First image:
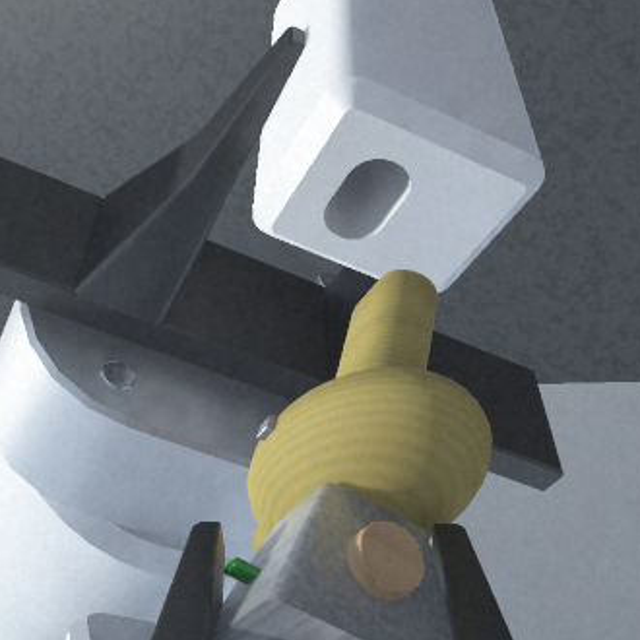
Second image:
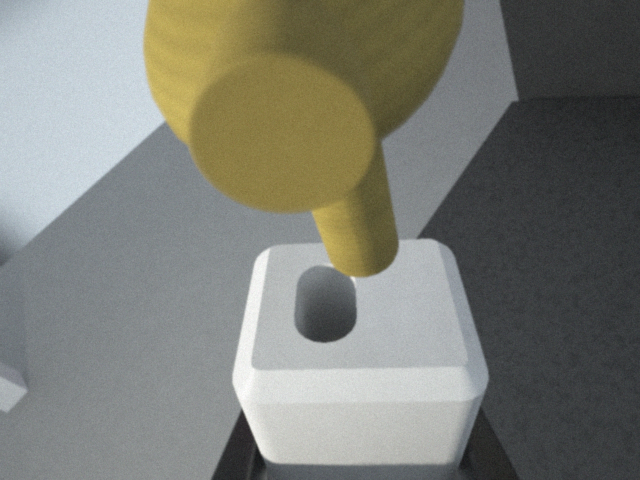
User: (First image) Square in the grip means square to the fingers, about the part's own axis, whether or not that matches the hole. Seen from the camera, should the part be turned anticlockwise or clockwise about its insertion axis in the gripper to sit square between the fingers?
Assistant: Anticlockwise

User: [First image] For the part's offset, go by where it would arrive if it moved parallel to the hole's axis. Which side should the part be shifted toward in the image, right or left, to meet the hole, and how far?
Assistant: Left, 2.3 mm

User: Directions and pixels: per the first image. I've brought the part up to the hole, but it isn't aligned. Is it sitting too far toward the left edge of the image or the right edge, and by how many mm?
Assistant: The right edge, 2.3 mm

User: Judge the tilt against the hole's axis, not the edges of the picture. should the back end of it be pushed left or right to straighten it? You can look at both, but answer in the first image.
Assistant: right

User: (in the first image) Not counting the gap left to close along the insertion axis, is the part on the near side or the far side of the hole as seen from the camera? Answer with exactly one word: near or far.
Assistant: far
